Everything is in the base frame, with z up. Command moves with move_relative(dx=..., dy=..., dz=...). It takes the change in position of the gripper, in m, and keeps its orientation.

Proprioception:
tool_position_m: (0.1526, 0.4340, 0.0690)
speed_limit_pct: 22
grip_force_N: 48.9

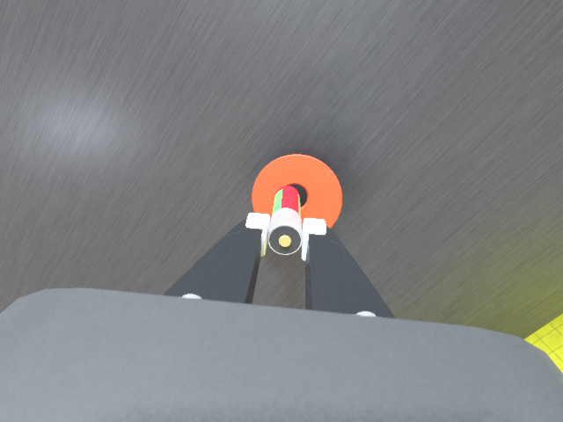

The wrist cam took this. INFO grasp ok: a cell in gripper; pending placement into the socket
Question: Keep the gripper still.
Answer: move_relative(dx=0.0000, dy=0.0000, dz=0.0000)
